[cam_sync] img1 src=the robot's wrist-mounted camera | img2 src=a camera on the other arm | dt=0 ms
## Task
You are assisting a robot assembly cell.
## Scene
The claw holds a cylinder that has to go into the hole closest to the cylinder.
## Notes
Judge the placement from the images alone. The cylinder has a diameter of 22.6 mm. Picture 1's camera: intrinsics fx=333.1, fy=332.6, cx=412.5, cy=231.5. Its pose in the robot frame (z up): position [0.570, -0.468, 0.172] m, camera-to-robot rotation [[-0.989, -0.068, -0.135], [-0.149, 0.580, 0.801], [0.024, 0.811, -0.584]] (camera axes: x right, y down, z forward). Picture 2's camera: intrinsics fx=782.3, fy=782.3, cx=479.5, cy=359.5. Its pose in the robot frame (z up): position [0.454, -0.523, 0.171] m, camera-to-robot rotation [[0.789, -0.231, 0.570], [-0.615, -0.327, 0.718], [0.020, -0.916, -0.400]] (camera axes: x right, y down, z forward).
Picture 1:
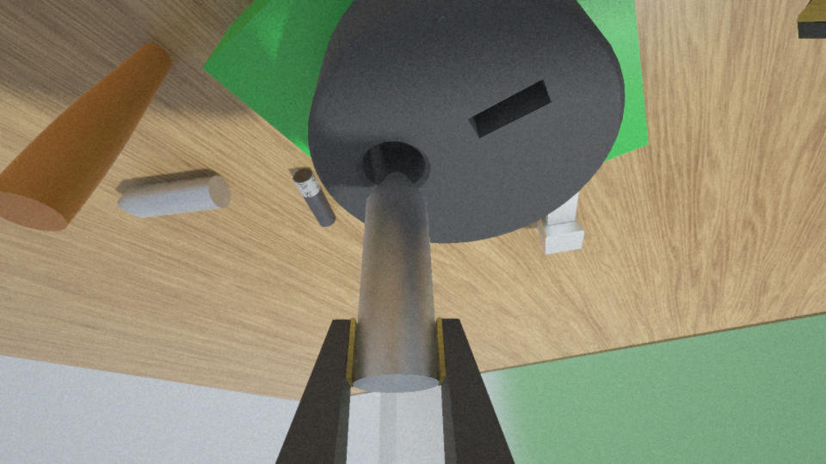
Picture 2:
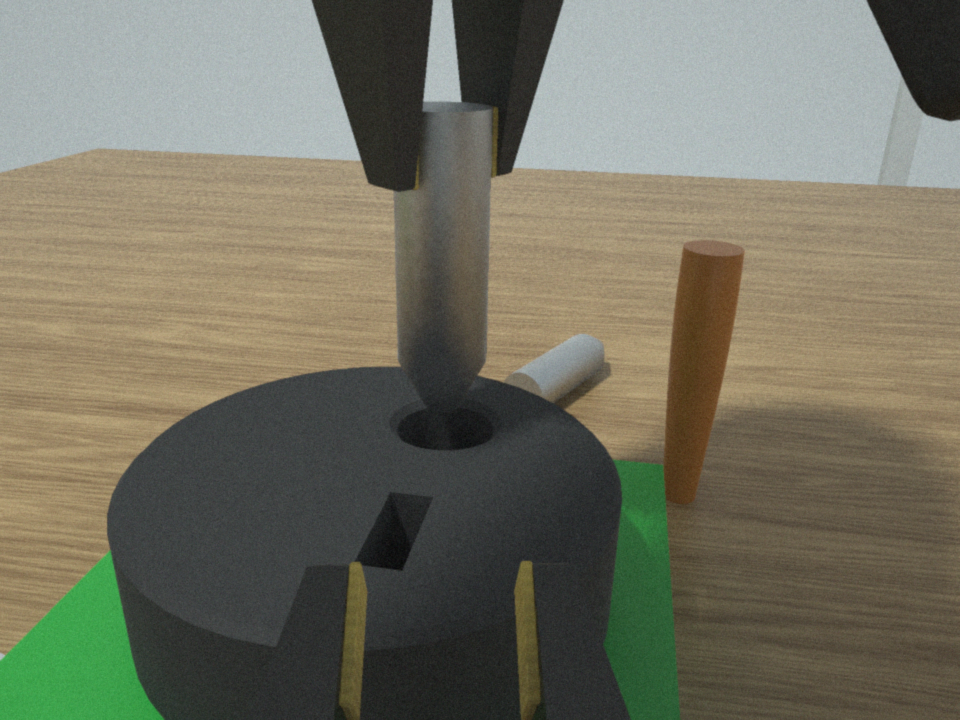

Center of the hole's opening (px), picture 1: [393, 170]
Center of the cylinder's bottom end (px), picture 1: [396, 179]
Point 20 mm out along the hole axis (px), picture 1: [393, 208]
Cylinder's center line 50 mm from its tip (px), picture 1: [396, 297]
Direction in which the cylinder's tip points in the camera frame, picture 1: [-0.03, -0.81, 0.58]
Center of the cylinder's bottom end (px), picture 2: [442, 405]
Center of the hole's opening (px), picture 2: [445, 422]
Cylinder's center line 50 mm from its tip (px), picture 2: [442, 216]
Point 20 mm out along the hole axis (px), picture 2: [446, 352]
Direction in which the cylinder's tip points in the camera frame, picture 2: [-0.02, 0.92, 0.40]
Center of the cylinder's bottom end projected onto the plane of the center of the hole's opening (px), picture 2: [442, 423]
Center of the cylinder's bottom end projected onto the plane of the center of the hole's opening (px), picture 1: [396, 170]

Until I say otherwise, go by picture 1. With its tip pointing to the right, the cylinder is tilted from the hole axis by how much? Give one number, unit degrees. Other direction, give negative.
0

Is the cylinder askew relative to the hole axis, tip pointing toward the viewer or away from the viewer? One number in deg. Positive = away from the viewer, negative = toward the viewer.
0
